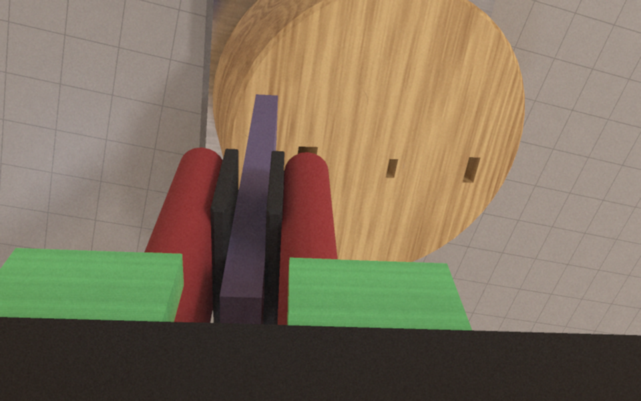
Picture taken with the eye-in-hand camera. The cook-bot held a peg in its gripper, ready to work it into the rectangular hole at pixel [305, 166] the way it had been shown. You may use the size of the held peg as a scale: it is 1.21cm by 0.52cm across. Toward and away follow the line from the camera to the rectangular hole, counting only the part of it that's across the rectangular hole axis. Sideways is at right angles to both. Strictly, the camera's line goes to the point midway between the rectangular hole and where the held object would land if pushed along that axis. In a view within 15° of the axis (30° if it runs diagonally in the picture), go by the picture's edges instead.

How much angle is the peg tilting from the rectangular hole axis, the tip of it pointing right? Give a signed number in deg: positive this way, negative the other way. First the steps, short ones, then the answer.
Tip at (266, 118)
50 mm back along its center line: (253, 228)
If it were straight, that would be at (315, 226)
The difference has a component of 56.8 px left
At about 5.91 px/mm, that's 56.8 / 5.91 = 9.6 mm
Its tail end leans asin(9.6 / 50) = 11° that way, so its tip points right
Answer: 11
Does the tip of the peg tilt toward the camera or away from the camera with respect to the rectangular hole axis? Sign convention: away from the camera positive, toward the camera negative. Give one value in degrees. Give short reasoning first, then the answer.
Tip at (266, 118)
50 mm back along its center line: (253, 228)
If it were straight, that would be at (315, 226)
The difference has a component of 21.8 px toward the camera
At about 4.94 px/mm, that's 21.8 / 4.94 = 4.4 mm
Its tail end leans asin(4.4 / 50) = 5° that way, so its tip points away from the camera
Answer: 5
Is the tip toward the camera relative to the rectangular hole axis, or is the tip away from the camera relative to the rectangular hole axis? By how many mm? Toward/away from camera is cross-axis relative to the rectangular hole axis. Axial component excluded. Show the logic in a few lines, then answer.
Tip at (266, 118), rectangular hole at (305, 166)
Gap along the axis ≈ 16.3 mm
Pushed straight in, it lands at (255, 96)
Its miss has a component of 85.0 px toward the camera
Scale that way ≈ 3.32 px/mm
Offset = 85.0 / 3.32 = 25.6 mm
Answer: toward, 25.6 mm
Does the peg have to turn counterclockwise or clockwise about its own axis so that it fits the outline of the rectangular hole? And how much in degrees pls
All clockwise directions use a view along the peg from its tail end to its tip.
clockwise, 4 deg
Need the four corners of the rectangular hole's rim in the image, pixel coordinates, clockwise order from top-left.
(298, 146), (318, 146), (312, 186), (293, 186)
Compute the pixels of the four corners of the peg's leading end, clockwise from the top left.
(255, 94), (278, 95), (276, 142), (255, 141)
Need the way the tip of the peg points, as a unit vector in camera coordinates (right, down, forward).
[-0.03, -0.49, 0.87]
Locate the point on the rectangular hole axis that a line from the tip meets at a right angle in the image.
(319, 193)
